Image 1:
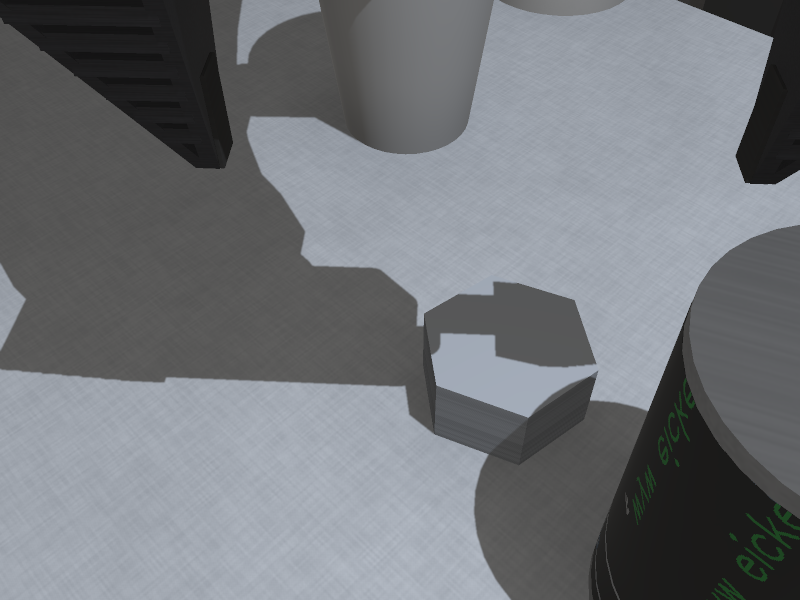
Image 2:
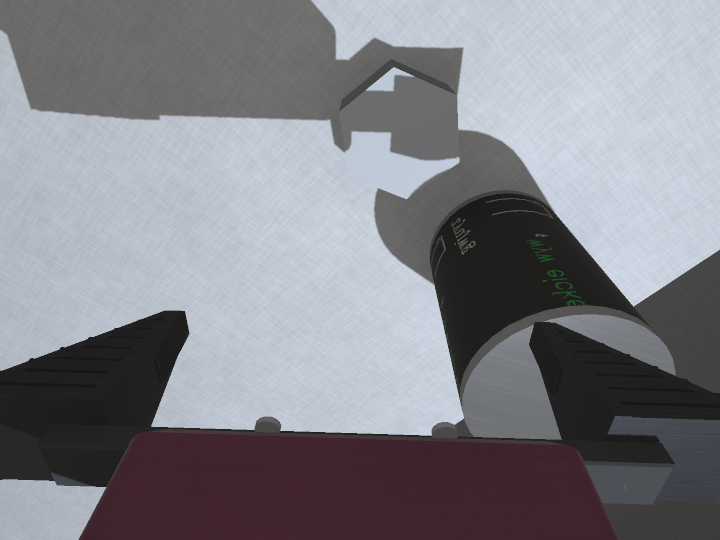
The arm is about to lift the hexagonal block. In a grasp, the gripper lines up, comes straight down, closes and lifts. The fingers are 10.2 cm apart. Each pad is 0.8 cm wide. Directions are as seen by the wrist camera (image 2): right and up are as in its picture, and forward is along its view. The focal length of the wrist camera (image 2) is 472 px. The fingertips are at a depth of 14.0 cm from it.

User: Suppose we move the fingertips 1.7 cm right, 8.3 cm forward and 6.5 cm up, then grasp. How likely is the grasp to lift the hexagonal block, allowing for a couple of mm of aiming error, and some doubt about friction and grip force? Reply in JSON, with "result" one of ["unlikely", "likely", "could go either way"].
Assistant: {"result": "could go either way"}

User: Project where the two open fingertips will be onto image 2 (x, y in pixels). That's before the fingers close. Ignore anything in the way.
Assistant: [286, 165] and [502, 171]
